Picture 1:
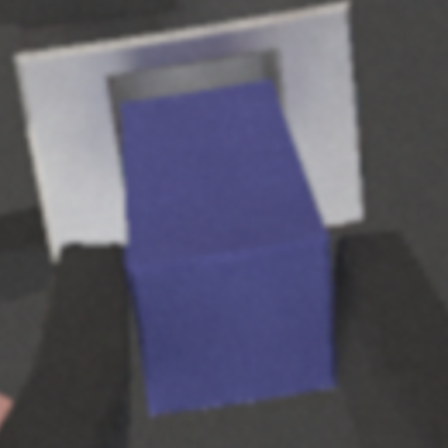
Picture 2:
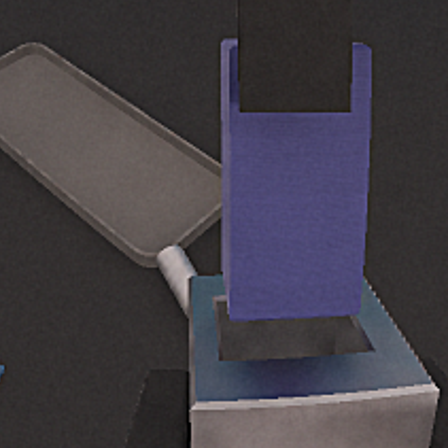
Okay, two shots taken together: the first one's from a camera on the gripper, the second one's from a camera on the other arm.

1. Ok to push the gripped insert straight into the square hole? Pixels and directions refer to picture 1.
Yes. It's lined up and straight, so guide it straight in.
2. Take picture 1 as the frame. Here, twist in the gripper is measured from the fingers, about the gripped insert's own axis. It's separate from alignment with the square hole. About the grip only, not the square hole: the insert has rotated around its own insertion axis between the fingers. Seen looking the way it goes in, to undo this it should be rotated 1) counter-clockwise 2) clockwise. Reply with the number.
2
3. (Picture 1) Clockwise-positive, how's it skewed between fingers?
-9°
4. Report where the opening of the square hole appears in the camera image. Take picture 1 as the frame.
[203, 139]
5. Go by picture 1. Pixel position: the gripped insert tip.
[204, 154]
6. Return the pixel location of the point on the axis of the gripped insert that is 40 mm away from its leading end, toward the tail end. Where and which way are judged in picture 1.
[231, 301]
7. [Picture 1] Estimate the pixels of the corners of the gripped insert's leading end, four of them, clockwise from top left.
[126, 104], [266, 82], [278, 201], [144, 222]
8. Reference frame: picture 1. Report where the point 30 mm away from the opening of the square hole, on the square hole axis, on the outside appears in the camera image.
[222, 235]
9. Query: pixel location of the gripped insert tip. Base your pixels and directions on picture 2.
[286, 293]
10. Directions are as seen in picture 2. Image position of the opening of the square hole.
[287, 322]
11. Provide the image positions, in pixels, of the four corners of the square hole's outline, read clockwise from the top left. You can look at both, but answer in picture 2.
[216, 297], [338, 291], [369, 349], [223, 358]
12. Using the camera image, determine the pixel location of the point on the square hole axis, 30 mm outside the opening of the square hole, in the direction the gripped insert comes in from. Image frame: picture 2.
[290, 171]
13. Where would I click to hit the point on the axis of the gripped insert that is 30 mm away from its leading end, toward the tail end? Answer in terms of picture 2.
[289, 137]
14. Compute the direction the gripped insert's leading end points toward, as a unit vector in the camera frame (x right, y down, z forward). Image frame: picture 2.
[0.02, 0.99, 0.13]
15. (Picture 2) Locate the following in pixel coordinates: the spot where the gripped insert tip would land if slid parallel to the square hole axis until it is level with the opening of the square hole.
[285, 323]
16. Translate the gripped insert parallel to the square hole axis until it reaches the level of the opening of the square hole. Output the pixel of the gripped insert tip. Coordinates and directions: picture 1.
[201, 137]
